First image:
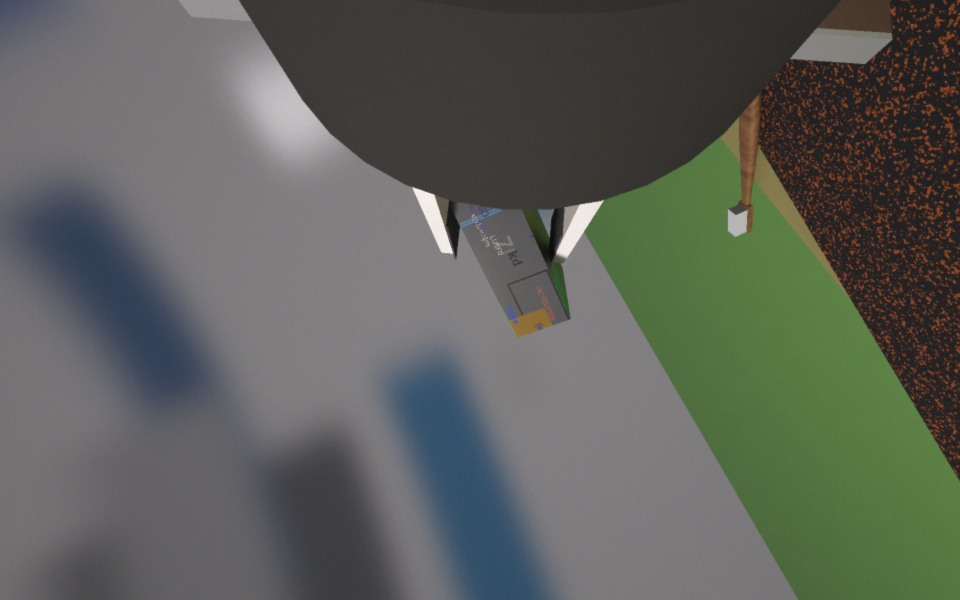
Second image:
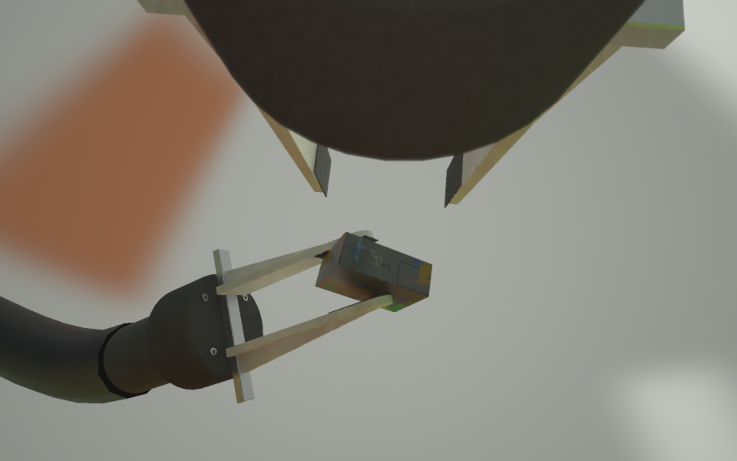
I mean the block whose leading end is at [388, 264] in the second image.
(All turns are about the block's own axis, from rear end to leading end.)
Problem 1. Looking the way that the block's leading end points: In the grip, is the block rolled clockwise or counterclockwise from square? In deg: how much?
29° counterclockwise
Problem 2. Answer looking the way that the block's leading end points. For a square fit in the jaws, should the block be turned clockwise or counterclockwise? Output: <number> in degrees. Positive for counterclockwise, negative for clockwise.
-29
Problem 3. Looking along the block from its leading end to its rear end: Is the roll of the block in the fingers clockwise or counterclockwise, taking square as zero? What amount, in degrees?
29° clockwise
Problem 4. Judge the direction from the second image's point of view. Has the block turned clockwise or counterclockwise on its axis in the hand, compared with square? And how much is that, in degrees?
29° clockwise
